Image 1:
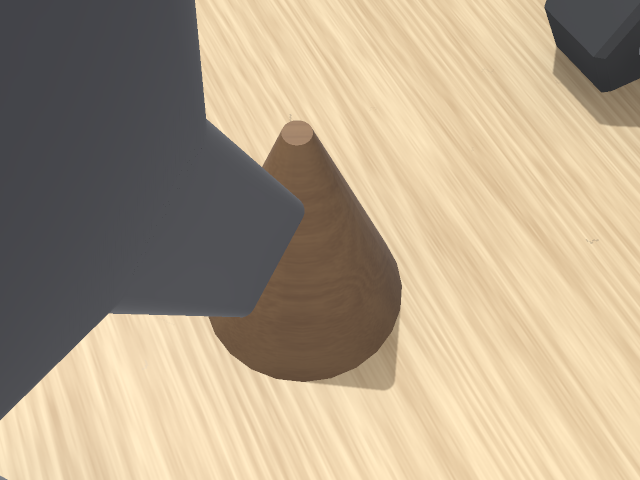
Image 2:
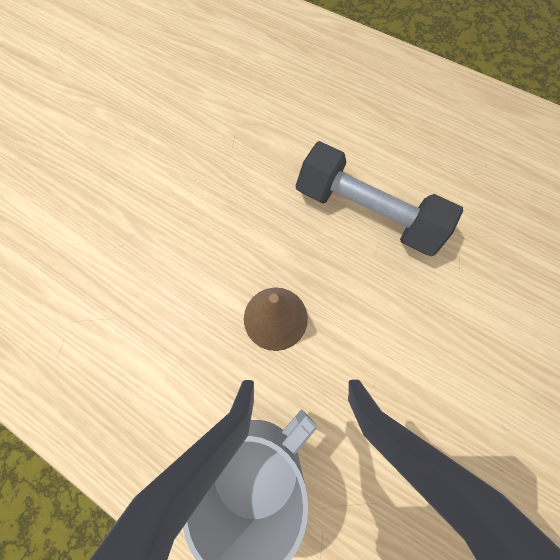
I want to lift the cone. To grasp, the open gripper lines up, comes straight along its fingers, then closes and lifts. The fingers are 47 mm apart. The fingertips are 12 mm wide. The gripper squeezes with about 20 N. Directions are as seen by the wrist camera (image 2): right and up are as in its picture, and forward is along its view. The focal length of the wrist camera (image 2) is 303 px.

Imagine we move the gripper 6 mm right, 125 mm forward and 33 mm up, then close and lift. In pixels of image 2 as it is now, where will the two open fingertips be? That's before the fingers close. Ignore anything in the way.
[271, 305] and [323, 305]

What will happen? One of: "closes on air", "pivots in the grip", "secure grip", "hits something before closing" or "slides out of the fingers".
hits something before closing

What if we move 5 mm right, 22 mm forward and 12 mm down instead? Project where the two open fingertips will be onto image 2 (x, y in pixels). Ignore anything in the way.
[265, 398] and [347, 398]

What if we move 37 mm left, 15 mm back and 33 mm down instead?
[168, 478] and [273, 478]

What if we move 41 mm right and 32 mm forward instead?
[325, 372] and [403, 371]

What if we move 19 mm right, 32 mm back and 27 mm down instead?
[294, 491] and [414, 491]
